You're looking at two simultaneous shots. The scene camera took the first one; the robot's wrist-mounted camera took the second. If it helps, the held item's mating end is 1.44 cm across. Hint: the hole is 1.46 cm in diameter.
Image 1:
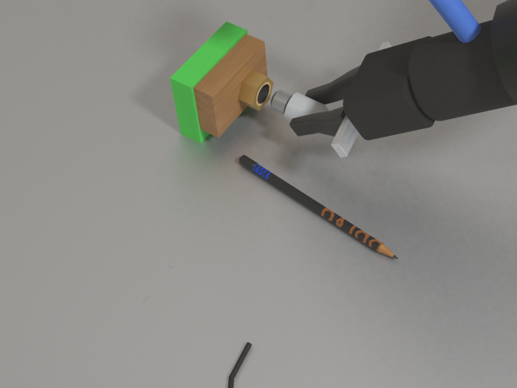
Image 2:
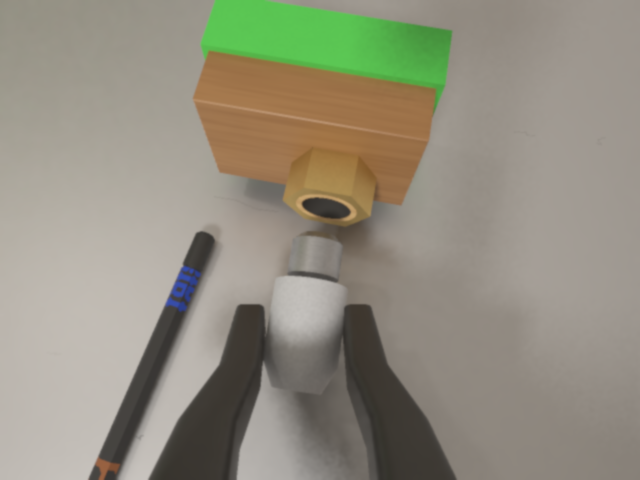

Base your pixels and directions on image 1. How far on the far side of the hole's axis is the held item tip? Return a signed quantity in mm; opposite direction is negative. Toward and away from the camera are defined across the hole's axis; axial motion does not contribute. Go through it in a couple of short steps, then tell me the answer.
Image 1: tip at (274,98), hole at (263,94)
Image 2: tip at (318,236), hole at (326,208)
Let g be the gap along the axis, d the offset away from image 1's camera, and s the offset downward in image 1
s ≈ -0.4 mm
In image 1 it looks 8.0 mm out along the axis: 0.9 g + 0.43 d = 8.0
In image 2 it looks -0.4 mm across the axis (right is positive): 0.65 d - 0.76 s = -0.4
Solving: g = 9.4 mm, d = -1.1 mm
=> -1.1
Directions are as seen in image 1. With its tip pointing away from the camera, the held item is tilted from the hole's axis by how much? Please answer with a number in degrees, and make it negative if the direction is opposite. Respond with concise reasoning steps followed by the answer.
Tip at (274,98)
20 mm back along its center line: (299,109)
If it were straight, that would be at (298,109)
The difference has a component of 1.1 px farther from the camera
At about 0.58 px/mm, that's 1.1 / 0.58 = 1.9 mm
Its rear end leans asin(1.9 / 20) = 5° that way, so its tip points closer to the camera
=> -5
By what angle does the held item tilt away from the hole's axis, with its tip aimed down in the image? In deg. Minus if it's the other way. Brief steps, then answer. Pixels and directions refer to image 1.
Tip at (274,98)
20 mm back along its center line: (299,109)
If it were straight, that would be at (298,109)
The difference has a component of 0.3 px down in the image
At about 1.47 px/mm, that's 0.3 / 1.47 = 0.2 mm
Its rear end leans asin(0.2 / 20) = 1° that way, so its tip points up in the image
=> -1
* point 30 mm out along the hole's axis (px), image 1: (299,110)
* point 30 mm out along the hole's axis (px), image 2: (305,308)
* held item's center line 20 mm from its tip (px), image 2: (308,306)
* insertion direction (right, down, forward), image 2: [0.19, -0.92, 0.34]
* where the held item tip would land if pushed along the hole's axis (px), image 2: (325,206)
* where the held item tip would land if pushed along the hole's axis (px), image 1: (263,93)
